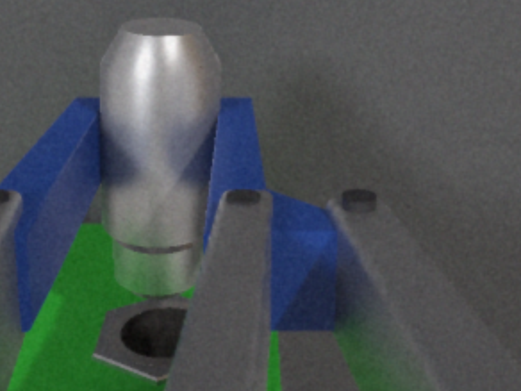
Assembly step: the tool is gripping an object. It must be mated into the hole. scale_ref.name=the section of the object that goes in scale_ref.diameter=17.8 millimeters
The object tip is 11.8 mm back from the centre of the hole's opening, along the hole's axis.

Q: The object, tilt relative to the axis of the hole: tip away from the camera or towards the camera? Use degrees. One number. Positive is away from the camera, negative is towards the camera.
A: 2

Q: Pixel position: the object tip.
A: (159, 282)

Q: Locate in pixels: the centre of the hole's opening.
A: (165, 331)

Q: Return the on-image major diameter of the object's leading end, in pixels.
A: 62

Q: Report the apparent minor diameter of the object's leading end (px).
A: 33

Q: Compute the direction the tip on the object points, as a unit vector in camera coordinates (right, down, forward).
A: [-0.04, 0.96, 0.28]

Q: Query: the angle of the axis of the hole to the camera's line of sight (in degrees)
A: 57

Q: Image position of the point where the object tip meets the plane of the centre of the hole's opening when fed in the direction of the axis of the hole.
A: (159, 334)

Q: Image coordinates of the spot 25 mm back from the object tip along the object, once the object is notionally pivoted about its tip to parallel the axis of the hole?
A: (157, 165)
